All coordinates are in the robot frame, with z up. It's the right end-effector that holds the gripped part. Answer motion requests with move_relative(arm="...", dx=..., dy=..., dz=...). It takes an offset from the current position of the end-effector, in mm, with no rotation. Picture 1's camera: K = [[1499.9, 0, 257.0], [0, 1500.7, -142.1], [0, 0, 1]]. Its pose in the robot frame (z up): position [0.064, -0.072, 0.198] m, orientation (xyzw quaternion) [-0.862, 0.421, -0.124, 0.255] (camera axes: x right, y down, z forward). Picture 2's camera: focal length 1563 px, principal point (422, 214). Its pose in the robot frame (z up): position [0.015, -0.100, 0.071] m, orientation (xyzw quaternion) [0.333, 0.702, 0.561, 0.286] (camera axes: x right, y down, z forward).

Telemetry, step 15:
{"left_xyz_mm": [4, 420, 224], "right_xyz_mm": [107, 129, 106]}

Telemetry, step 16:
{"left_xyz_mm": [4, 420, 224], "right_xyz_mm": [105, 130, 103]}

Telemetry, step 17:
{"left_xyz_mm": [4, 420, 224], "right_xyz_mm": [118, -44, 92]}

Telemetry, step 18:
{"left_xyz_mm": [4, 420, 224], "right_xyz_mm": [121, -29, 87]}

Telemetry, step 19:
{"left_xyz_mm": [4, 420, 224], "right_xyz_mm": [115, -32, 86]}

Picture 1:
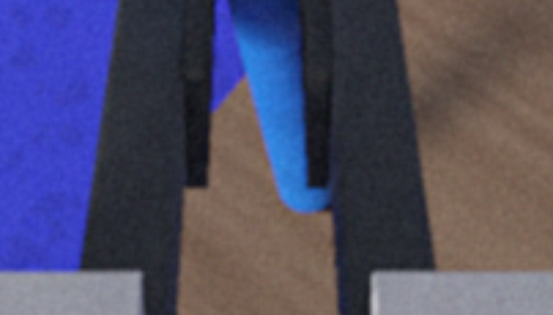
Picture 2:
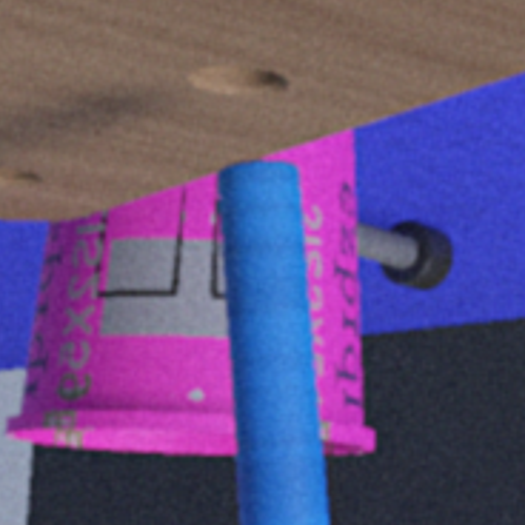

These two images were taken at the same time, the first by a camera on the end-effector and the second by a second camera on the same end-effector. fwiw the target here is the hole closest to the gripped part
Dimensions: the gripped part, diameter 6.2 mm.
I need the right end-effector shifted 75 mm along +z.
move_relative(arm="right", dx=0, dy=0, dz=75)
